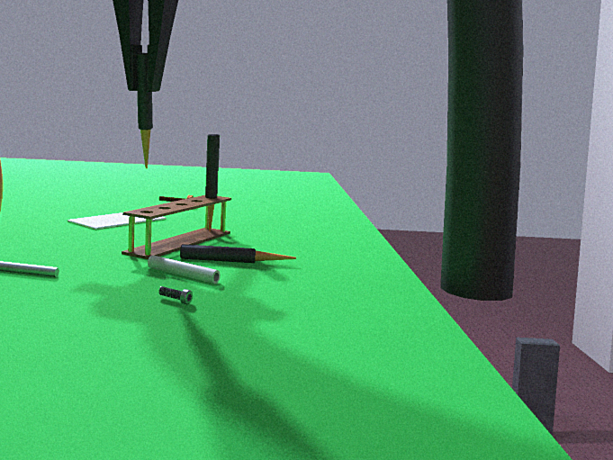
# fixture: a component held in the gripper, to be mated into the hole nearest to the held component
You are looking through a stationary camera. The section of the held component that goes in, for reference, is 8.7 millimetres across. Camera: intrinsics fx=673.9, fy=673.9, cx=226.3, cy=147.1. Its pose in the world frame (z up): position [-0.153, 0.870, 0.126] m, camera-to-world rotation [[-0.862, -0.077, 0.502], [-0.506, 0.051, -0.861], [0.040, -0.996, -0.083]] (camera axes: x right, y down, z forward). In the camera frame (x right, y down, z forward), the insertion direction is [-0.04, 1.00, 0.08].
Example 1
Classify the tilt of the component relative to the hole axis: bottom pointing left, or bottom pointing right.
right

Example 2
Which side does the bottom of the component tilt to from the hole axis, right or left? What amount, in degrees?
3 degrees right

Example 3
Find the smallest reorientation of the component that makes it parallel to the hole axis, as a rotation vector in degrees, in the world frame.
[6, 1, 0]

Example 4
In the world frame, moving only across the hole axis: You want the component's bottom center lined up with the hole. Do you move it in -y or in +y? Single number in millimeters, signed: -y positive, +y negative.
5

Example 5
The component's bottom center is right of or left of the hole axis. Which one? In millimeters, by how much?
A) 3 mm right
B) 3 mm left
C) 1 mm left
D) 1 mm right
C

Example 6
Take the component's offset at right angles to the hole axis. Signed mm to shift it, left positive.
-1 mm

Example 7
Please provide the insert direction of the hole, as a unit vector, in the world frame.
[0.00, 0.00, -1.00]

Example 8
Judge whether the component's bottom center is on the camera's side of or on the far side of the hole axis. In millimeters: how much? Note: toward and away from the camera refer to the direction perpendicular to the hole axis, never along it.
Hard to tell from this view: probably between 16 mm to the camera's side and 4 mm to the far side. I'd look again from closer, or from another side.

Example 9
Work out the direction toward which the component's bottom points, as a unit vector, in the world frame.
[0.02, -0.11, -0.99]

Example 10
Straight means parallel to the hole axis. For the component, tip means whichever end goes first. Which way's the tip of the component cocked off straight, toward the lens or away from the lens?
Away

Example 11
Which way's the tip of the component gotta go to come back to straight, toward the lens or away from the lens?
Toward
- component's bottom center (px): (146, 168)
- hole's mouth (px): (146, 211)
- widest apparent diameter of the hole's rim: 13 px
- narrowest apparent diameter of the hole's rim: 2 px
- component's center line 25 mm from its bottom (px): (145, 138)
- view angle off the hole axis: 80 degrees
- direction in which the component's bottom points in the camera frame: [0.00, 0.98, 0.19]
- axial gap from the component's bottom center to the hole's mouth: 37 mm
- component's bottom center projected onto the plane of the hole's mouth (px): (145, 212)
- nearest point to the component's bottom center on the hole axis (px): (148, 168)
